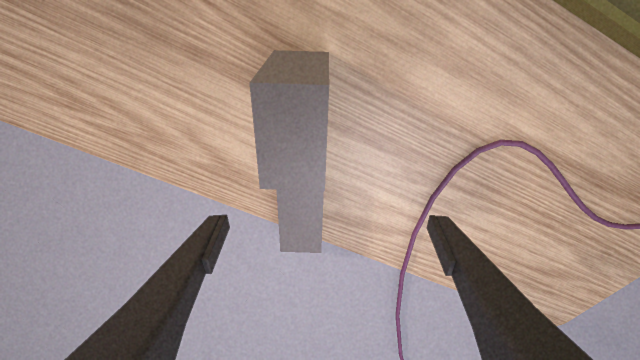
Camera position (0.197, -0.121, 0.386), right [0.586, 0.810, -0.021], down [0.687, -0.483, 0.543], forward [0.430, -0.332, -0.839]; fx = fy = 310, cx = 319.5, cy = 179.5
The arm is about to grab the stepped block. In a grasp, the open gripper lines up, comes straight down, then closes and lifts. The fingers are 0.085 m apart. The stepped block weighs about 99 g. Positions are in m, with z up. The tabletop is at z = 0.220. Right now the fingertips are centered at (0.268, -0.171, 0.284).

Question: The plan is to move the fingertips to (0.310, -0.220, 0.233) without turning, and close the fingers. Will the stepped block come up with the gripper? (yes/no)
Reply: yes
